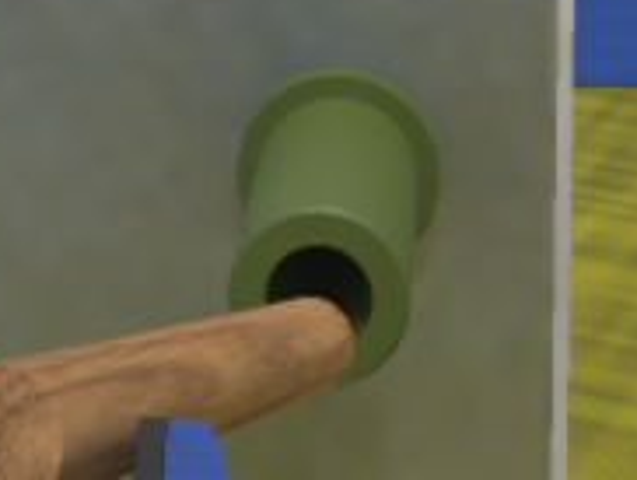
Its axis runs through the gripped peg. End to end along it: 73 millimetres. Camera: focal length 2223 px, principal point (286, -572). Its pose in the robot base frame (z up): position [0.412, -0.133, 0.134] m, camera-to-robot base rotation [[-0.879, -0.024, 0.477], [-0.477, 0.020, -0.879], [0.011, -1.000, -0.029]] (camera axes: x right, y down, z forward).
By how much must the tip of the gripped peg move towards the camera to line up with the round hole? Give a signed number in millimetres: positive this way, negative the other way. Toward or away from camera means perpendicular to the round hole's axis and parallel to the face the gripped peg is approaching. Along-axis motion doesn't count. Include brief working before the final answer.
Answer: Tip at (310, 345), round hole at (318, 298)
Gap along the axis ≈ 10.4 mm
Pushed straight in, it lands at (319, 287)
Its miss has a component of 10.9 px nearer to the camera
Scale that way ≈ 12.36 px/mm
Offset = 10.9 / 12.36 = 0.9 mm
Answer: -0.9
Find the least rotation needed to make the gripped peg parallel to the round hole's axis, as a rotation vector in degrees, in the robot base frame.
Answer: [-18, -8, 8]
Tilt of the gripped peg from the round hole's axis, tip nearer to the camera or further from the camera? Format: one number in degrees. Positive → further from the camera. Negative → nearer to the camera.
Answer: 19
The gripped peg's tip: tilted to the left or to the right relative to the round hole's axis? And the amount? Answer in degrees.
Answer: 10° right
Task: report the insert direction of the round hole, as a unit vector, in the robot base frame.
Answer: [0.41, -0.91, 0.00]
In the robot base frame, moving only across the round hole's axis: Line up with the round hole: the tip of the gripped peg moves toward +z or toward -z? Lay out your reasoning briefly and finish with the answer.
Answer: Move to the right ≈ 0.1 mm, along [-0.90, -0.40, -0.14]
Move further from the camera ≈ 0.9 mm, along [0.13, 0.06, -0.99]
z: 0.1 × -0.14 + 0.9 × -0.99 = -0.9 mm
Answer: -z
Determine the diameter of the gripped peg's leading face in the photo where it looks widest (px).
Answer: 96
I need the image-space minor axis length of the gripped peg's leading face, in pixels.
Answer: 86
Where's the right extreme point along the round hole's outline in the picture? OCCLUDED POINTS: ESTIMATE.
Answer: (372, 308)
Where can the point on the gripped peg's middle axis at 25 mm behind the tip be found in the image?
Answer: (235, 368)
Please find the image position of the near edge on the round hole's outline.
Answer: (327, 245)
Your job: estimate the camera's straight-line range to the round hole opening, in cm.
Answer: 19.0 cm
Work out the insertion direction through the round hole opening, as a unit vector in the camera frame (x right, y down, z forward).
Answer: [0.08, -0.03, 1.00]
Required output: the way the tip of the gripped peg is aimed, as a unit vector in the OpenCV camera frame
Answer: [0.20, 0.32, 0.93]
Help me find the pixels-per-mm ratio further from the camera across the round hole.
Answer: 12.4
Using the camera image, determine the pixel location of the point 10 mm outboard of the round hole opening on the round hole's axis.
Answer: (310, 354)
